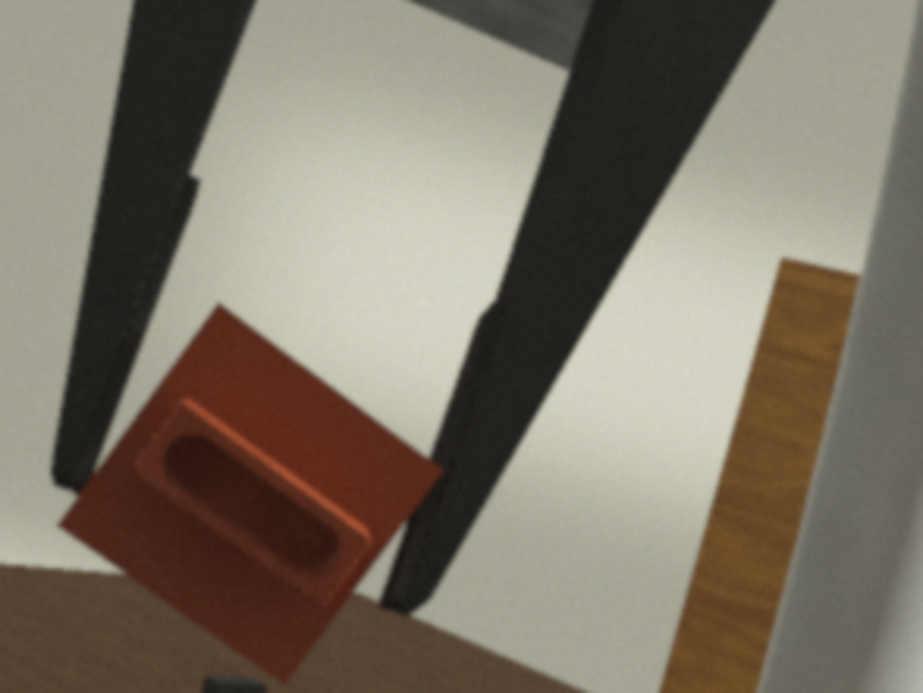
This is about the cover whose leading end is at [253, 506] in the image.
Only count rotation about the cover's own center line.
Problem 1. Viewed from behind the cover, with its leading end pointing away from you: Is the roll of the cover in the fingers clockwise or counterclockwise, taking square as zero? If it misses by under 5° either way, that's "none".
counterclockwise

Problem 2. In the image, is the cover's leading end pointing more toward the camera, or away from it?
toward

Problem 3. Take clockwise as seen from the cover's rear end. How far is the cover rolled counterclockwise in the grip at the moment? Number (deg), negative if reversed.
15

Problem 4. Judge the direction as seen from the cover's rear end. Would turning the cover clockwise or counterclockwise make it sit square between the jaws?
clockwise

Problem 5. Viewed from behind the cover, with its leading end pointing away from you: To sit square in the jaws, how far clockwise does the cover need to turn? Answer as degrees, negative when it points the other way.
15
